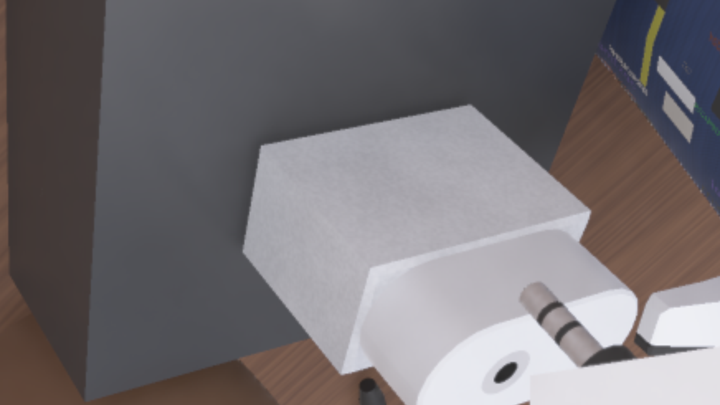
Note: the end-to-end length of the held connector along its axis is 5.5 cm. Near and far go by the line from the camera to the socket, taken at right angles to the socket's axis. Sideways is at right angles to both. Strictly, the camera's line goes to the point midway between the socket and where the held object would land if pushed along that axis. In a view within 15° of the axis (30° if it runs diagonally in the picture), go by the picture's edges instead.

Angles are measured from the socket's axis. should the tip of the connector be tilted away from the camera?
no
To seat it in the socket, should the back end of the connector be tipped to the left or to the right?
right
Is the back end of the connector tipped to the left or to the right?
left
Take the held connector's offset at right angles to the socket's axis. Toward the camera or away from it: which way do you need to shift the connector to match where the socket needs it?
Away
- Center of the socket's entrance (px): [505, 372]
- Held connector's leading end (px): [529, 291]
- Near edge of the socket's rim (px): [500, 367]
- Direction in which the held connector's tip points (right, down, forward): [-0.39, -0.67, 0.63]
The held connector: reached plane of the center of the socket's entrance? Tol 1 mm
No
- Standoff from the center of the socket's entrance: 10.1 mm
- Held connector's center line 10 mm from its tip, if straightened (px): [585, 346]
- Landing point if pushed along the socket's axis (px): [478, 239]
